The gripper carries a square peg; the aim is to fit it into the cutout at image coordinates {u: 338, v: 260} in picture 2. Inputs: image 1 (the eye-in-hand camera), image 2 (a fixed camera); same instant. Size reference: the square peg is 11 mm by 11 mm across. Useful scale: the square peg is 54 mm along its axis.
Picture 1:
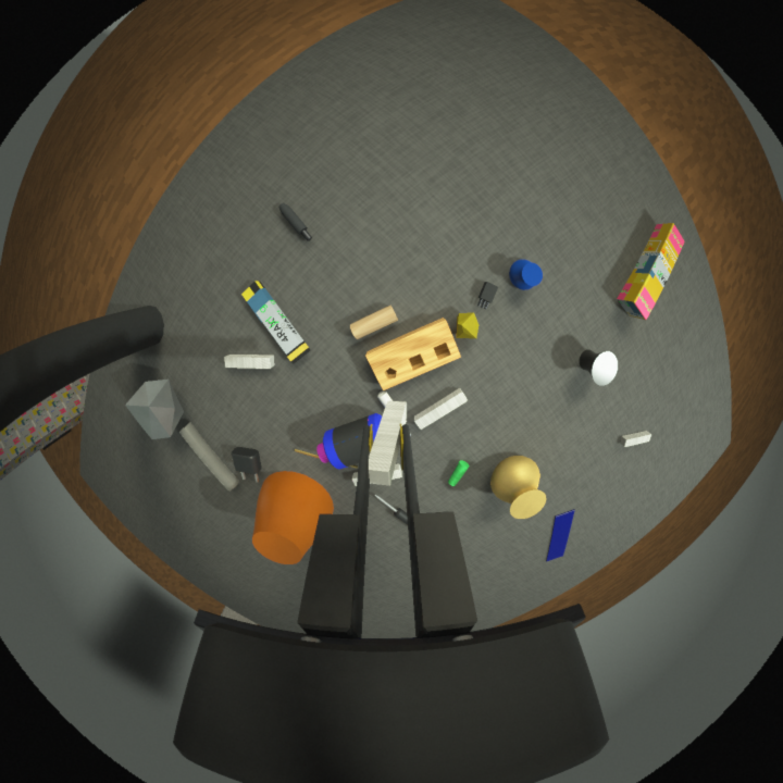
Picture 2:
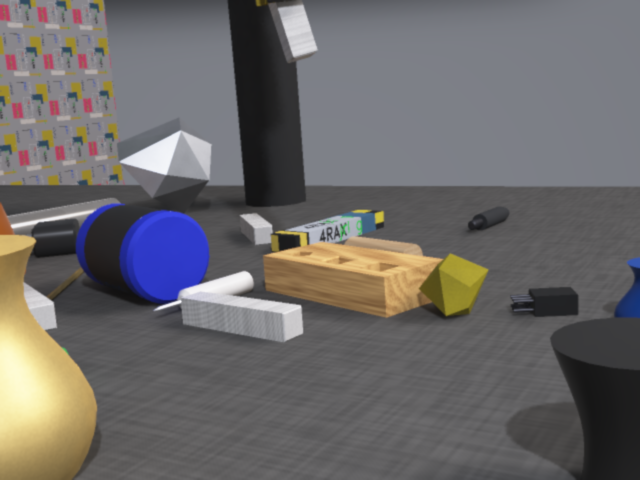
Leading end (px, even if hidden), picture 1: [397, 408]
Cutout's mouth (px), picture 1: [416, 362]
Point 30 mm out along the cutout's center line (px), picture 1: [418, 372]
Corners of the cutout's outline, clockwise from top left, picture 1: [407, 359], [419, 353], [425, 365], [412, 370]
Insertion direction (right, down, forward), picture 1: [0.03, -0.36, 0.93]
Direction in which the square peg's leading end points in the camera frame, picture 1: [0.18, -0.54, 0.82]
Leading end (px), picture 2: [302, 57]
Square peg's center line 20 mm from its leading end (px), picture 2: [287, 11]
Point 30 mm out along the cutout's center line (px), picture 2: [333, 190]
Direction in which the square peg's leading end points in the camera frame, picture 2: [0.31, 0.95, 0.09]
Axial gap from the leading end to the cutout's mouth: 86 mm
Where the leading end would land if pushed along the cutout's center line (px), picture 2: [316, 255]
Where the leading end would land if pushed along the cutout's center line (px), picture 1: [398, 367]

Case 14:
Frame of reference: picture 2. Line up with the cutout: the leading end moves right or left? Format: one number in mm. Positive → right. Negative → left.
9

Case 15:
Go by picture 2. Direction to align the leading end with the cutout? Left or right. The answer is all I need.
Right

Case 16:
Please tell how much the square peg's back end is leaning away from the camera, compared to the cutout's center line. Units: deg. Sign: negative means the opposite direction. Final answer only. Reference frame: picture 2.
5.0

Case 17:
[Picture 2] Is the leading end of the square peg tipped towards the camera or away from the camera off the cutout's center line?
Towards

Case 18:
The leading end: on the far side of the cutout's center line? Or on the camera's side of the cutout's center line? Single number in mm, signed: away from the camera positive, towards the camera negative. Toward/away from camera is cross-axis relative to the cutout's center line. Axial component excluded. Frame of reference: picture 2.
14

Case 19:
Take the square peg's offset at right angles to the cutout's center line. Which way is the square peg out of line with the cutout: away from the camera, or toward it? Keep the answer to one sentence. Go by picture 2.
It is out of line away from the camera.

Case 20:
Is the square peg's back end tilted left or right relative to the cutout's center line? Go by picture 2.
Left

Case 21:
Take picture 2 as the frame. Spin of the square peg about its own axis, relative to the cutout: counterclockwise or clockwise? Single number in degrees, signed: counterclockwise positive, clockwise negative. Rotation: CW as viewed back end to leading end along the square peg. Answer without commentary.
-23.9

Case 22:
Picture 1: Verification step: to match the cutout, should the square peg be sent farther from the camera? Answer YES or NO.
NO
